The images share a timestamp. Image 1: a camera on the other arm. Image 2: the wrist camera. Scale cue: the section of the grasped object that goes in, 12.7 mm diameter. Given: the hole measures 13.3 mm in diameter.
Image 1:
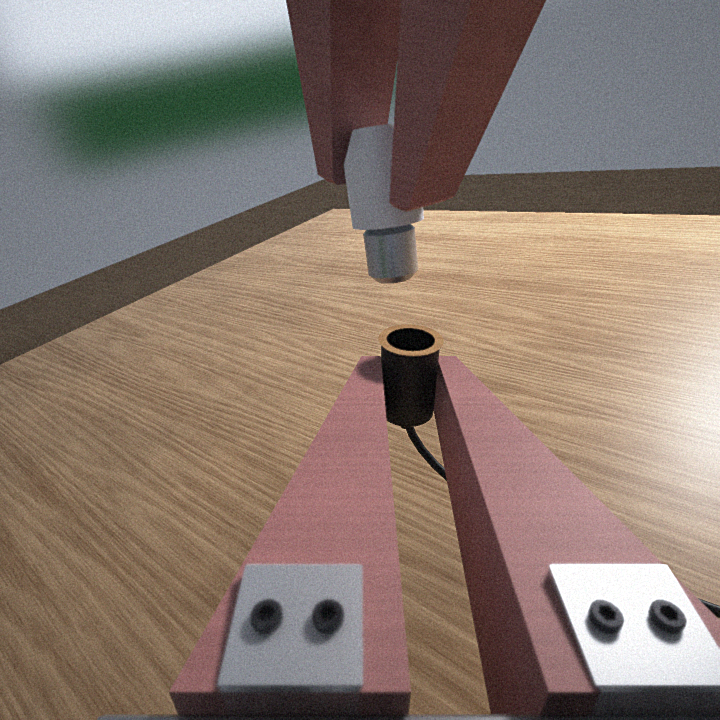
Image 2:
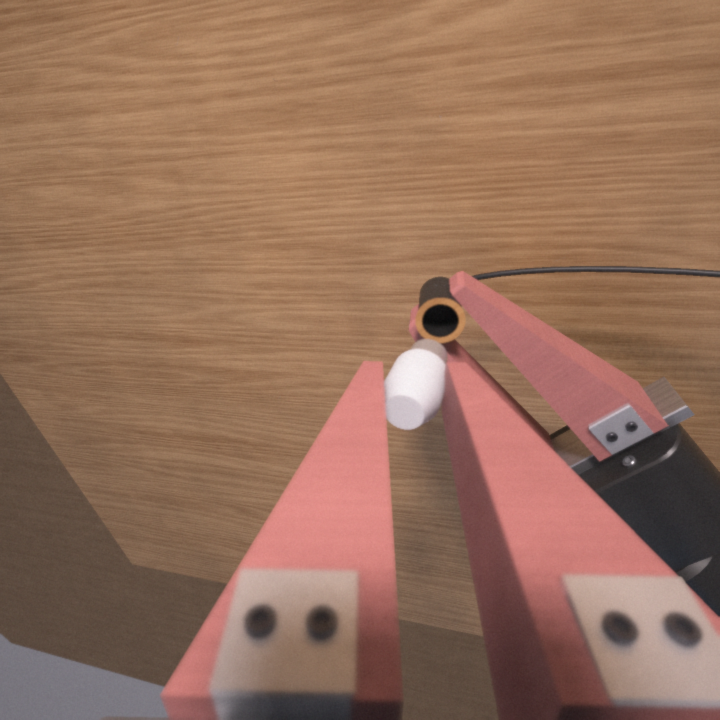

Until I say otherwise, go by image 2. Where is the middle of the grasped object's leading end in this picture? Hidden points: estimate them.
(429, 353)
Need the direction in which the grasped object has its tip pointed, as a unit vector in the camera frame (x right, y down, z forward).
[0.32, -0.47, 0.82]
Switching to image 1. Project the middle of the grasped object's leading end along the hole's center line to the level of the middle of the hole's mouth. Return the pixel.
(391, 339)
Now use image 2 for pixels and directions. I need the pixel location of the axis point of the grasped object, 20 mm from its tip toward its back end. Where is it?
(416, 384)
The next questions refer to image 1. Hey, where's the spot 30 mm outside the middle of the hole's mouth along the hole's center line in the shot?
(417, 230)
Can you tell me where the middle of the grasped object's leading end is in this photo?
(394, 278)
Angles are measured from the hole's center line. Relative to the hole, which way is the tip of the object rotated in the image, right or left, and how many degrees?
Right, 8.5 degrees
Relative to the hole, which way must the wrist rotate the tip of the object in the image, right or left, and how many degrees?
Left, 8.5 degrees
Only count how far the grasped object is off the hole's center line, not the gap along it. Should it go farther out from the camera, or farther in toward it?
Farther out from the camera, 0.9 mm.
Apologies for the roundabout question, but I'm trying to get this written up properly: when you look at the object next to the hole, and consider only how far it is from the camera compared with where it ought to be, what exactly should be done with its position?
Move it farther from the camera
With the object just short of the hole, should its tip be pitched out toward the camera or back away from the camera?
Back away from the camera
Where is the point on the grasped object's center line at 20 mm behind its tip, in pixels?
(385, 197)
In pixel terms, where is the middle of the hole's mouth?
(410, 339)
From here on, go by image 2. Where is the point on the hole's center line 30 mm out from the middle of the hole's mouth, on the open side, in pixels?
(441, 362)
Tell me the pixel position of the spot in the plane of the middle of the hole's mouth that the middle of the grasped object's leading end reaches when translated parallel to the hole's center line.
(429, 330)
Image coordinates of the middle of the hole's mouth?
(440, 320)
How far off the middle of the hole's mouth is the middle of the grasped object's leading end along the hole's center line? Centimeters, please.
1.78 cm
